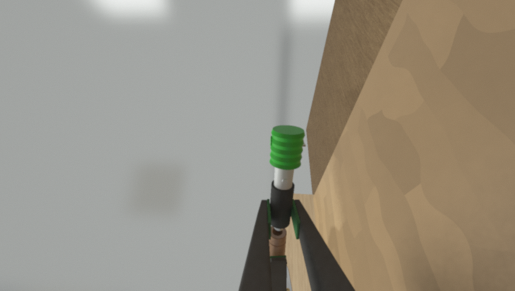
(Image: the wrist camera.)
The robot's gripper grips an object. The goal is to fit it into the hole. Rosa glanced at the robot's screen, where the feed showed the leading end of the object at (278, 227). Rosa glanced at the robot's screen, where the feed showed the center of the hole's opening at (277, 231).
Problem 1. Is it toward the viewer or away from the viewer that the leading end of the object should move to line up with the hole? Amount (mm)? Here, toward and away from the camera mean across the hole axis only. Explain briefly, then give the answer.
Tip at (278, 227), hole at (277, 231)
Gap along the axis ≈ 9.1 mm
Pushed straight in, it lands at (278, 236)
Its miss has a component of 5.3 px toward the viewer
Scale that way ≈ 1.13 px/mm
Offset = 5.3 / 1.13 = 4.7 mm
Answer: 4.7 mm away
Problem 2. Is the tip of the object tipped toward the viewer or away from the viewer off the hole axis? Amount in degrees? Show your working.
If it were straight, the object would be seen about 44° from end-on
It's seen about 44° from end-on
Its back end leans 44 - 44 = 0°
Answer: 0°
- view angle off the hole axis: 43°
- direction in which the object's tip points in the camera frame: [-0.04, 0.92, 0.40]
